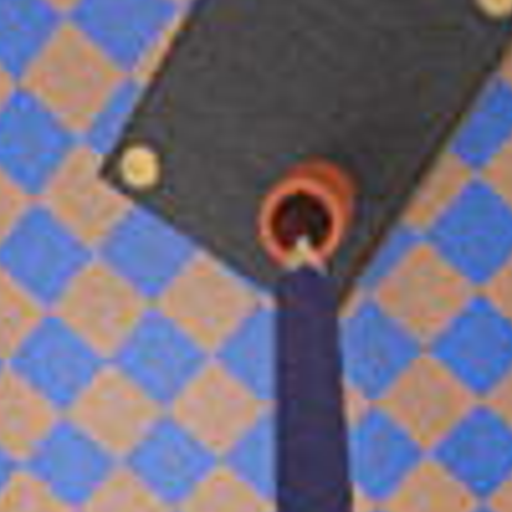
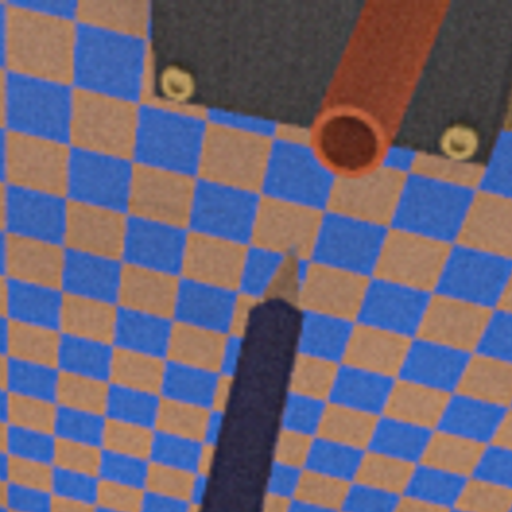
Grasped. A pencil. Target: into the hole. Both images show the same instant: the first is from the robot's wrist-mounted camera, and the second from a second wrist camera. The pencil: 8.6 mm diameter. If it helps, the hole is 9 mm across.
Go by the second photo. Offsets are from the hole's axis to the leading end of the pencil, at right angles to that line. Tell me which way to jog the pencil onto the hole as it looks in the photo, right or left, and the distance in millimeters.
Right, 1.4 millimeters
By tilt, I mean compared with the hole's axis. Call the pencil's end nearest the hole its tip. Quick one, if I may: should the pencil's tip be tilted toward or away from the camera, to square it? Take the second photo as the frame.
Toward
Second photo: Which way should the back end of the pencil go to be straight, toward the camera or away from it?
Away from the camera, by 14°.
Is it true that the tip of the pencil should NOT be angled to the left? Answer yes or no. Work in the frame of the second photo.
yes
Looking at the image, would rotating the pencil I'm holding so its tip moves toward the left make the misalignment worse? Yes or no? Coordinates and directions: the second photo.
Yes
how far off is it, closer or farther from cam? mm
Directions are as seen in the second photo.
closer, 1.3 mm
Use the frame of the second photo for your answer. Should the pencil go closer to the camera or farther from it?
Farther
